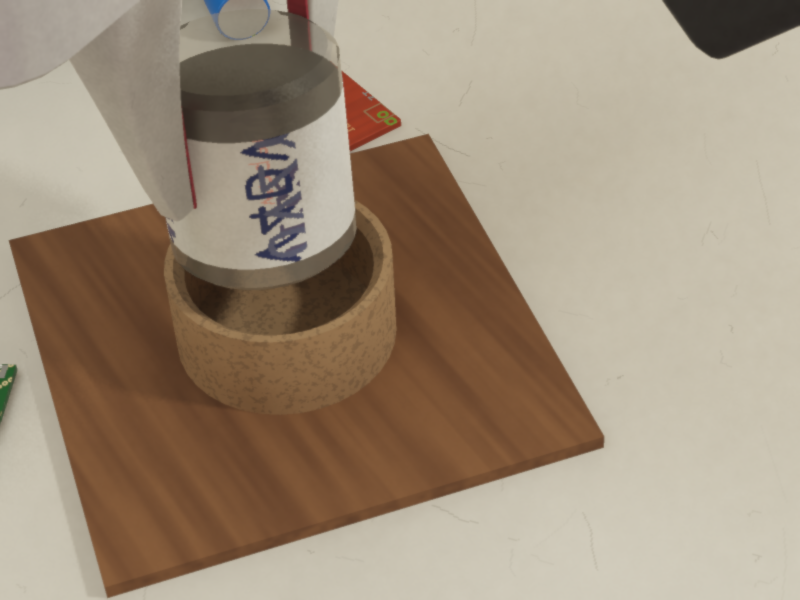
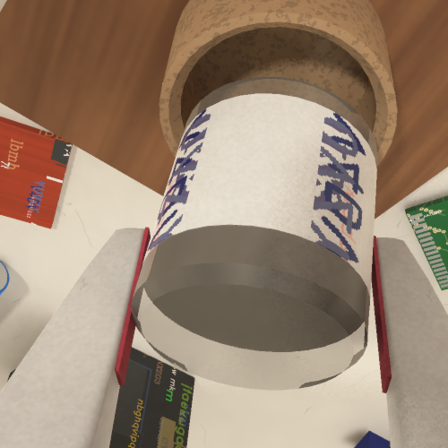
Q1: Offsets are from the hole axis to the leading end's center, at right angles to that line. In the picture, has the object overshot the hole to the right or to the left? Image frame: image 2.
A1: It has overshot to the right.
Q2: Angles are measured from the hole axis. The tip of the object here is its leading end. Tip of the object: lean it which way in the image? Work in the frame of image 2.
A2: Left
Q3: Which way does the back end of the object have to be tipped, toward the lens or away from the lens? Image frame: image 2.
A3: Toward the lens
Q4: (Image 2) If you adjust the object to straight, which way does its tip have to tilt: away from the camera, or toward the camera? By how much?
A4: Away from the camera, 6 degrees
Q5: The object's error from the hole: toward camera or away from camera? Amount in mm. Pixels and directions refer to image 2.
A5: Away from camera, 2.2 mm.
